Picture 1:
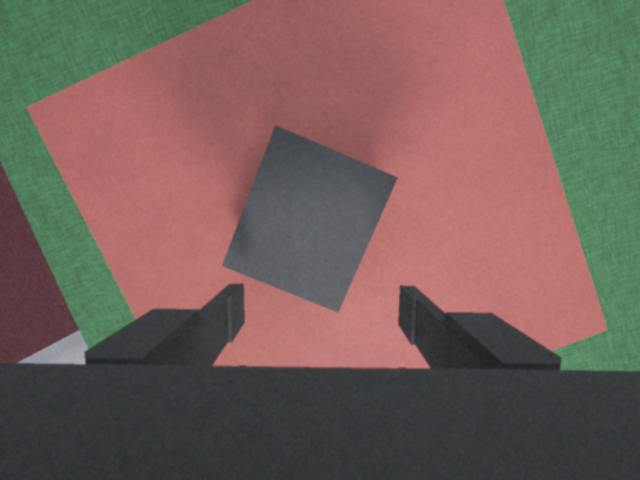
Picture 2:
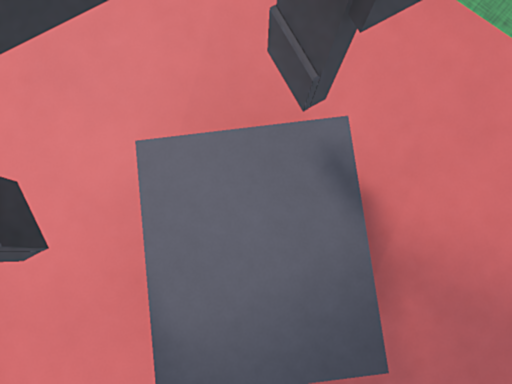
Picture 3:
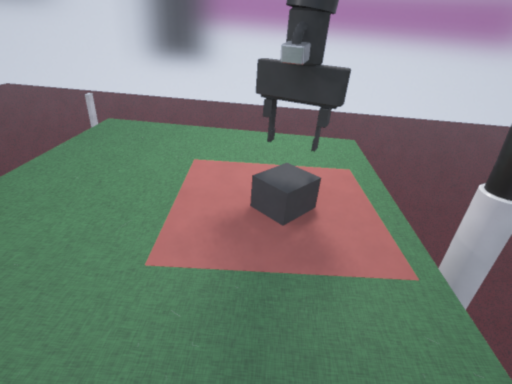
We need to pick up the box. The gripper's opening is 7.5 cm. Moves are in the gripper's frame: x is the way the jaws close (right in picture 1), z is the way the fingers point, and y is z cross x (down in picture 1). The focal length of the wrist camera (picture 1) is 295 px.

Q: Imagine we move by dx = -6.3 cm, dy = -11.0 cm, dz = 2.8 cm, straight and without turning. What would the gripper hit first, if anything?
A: Nothing

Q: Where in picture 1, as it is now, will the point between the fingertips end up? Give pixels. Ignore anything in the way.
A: [207, 86]

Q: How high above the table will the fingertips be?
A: 8.0 cm

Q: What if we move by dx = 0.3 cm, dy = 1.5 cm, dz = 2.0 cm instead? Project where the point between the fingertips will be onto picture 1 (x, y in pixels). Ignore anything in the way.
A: [326, 318]

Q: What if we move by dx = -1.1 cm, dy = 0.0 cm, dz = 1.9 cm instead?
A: [301, 292]

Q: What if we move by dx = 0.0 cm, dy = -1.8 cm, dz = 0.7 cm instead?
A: [321, 264]

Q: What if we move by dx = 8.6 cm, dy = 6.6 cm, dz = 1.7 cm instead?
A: [471, 407]

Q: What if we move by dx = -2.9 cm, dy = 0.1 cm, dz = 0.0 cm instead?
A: [261, 305]

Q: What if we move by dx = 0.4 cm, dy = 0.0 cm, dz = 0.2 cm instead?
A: [329, 302]

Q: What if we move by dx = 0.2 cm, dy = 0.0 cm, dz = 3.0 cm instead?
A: [325, 286]

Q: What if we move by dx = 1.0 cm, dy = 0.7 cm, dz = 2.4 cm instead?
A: [339, 302]
